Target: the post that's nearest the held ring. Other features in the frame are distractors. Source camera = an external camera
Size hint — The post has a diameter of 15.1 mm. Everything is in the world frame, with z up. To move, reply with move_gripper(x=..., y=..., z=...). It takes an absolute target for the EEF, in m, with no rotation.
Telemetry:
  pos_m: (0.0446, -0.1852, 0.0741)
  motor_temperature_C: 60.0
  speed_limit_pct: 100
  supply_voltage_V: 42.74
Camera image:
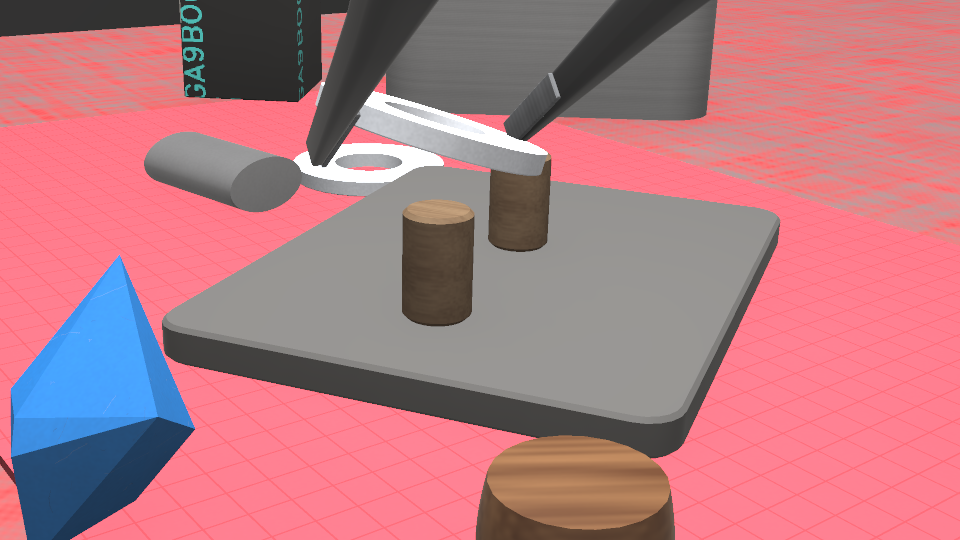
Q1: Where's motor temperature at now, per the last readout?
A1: 60.0 C
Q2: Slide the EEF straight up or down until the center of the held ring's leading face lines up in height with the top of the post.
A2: move_gripper(x=0.0446, y=-0.1852, z=0.0604)
